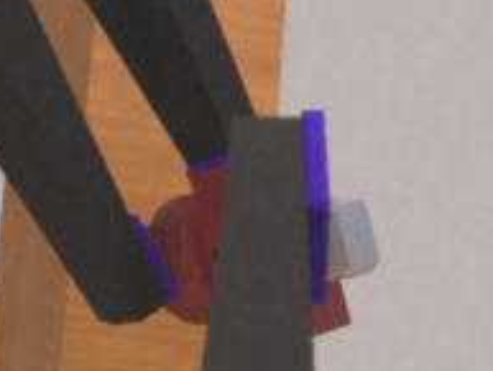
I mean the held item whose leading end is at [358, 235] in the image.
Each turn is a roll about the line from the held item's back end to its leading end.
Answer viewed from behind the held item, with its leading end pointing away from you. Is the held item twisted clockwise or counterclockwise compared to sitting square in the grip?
Counterclockwise
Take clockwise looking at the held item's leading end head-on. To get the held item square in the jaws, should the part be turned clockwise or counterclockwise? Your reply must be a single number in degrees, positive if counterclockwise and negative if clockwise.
16
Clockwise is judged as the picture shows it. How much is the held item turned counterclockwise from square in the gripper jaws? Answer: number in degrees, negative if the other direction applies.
-16
